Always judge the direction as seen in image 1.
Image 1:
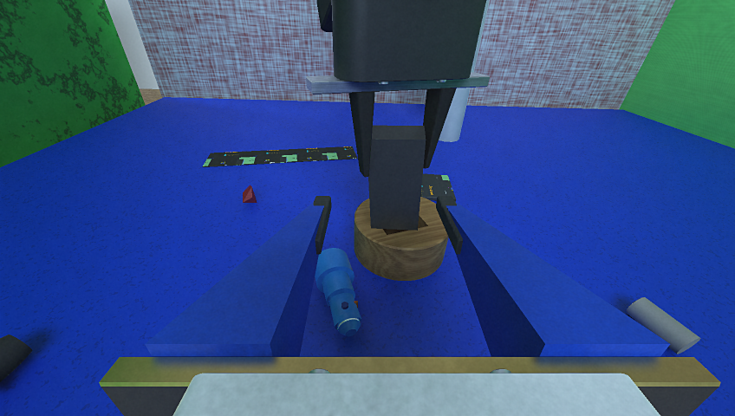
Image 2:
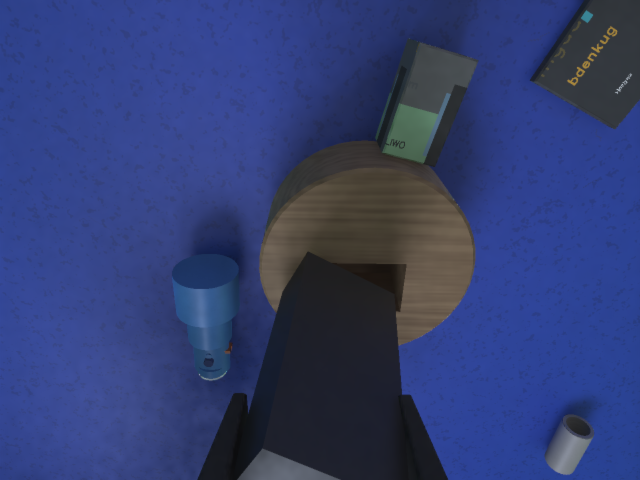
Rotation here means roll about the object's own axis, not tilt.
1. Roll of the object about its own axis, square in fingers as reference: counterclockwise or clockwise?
Clockwise
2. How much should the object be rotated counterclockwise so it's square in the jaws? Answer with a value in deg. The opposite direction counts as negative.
27
